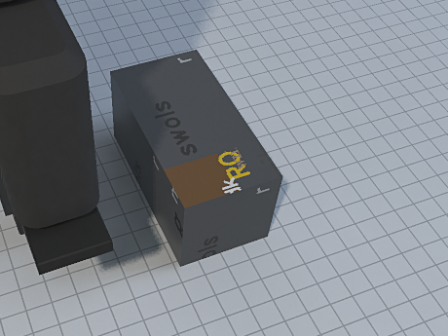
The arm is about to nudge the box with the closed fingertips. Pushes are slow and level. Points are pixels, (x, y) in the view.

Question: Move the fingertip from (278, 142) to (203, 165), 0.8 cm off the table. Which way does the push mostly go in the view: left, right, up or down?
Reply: left

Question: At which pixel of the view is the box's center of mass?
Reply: (188, 153)

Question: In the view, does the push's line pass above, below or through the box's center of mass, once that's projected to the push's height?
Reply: Through it

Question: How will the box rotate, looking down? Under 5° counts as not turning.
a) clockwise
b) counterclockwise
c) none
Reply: c
